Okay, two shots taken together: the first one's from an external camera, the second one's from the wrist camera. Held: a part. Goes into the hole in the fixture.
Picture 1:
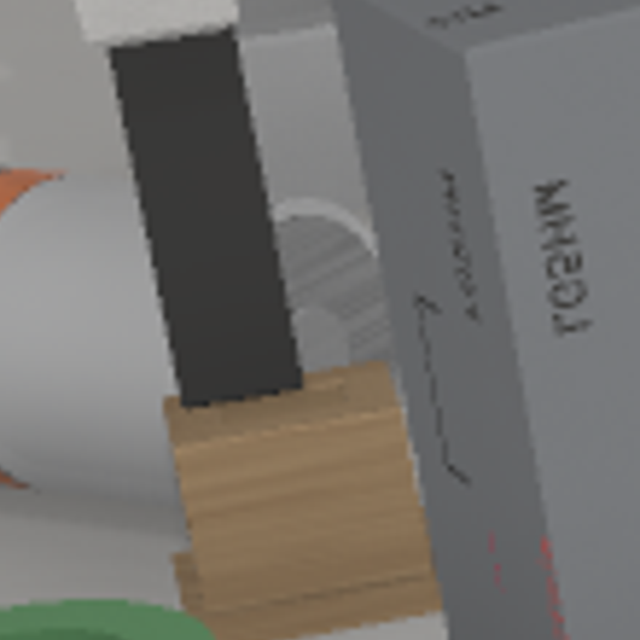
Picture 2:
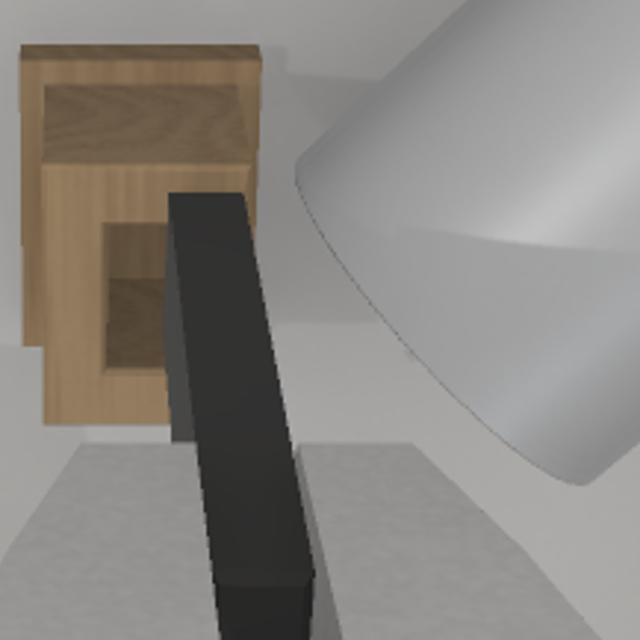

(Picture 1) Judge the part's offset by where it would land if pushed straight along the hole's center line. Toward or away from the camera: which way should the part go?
Toward the camera
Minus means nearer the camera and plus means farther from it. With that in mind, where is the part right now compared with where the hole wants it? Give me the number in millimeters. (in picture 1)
+4.1 mm
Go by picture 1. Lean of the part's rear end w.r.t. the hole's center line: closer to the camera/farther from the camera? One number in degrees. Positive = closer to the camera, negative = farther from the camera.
0
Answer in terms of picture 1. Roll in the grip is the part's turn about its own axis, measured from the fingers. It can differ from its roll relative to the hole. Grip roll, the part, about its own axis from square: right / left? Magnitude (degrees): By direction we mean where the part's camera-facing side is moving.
left, 1 degree
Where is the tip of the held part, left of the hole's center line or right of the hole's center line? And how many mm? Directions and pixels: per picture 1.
left, 3.3 mm
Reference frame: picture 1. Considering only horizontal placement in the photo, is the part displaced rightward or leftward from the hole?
It's displaced leftward.
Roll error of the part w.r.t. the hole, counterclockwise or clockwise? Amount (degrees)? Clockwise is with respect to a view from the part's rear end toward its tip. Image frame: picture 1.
clockwise, 1 degree
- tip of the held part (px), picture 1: (242, 392)
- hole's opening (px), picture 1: (280, 402)
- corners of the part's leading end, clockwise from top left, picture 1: (186, 395), (295, 376), (299, 390), (188, 409)
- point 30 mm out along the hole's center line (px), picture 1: (223, 110)
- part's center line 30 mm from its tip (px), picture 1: (183, 101)
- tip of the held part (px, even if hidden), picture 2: (202, 262)
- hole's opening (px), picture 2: (145, 300)
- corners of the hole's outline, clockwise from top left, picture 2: (107, 227), (185, 227), (181, 371), (106, 371)
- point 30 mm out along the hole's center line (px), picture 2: (160, 518)
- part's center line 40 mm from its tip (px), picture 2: (242, 564)
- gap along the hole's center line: 0.2 mm
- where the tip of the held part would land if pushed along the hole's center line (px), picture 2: (202, 261)
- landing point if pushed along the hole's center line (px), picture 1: (242, 394)
